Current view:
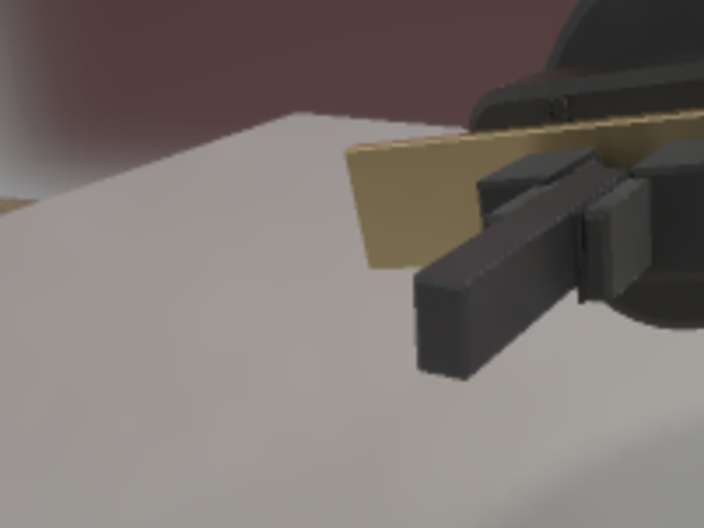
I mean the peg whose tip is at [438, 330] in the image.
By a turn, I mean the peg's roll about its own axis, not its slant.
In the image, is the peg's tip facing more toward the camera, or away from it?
Toward
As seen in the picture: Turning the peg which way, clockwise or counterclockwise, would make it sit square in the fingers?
Counterclockwise
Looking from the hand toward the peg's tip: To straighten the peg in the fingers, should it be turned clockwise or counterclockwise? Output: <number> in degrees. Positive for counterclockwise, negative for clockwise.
-10
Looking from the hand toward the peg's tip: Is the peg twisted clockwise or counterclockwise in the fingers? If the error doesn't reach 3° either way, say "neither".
Counterclockwise
